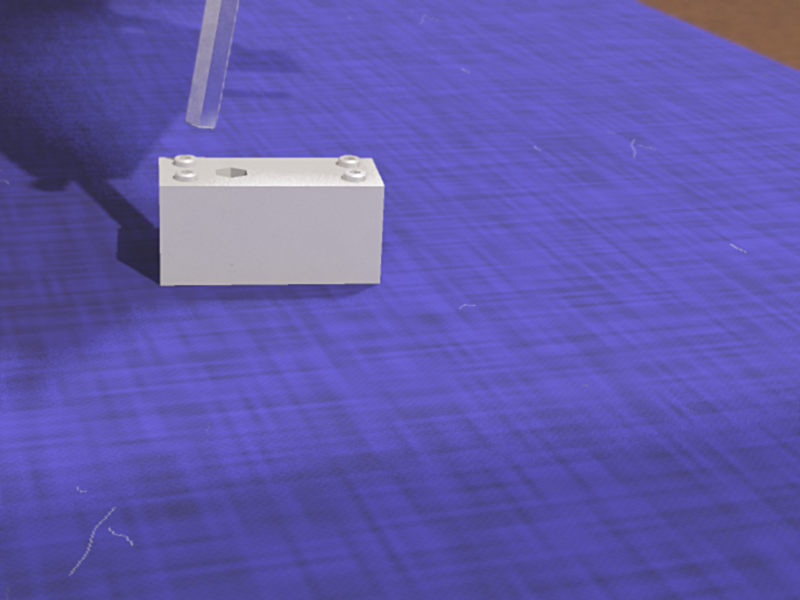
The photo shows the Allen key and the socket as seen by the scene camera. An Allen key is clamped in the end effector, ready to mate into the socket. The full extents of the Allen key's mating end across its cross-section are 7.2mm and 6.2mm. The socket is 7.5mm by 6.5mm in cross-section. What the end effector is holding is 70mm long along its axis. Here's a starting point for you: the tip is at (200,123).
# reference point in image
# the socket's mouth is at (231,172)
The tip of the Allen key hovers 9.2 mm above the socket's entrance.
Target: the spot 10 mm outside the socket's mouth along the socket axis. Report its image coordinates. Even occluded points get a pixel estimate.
(231,125)
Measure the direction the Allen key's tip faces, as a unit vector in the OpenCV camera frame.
[-0.21, 0.91, 0.35]
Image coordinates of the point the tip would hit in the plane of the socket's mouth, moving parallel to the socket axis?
(200,166)
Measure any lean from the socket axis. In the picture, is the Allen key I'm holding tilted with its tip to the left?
Yes
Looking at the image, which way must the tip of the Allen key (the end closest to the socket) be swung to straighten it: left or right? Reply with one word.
right
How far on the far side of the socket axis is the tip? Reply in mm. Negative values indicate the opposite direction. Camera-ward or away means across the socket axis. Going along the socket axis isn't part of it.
4.0
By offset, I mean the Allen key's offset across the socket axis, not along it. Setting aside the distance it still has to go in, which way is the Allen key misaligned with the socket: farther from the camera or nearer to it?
Farther
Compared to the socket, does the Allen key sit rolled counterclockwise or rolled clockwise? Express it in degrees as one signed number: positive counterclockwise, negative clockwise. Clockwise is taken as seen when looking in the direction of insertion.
-8
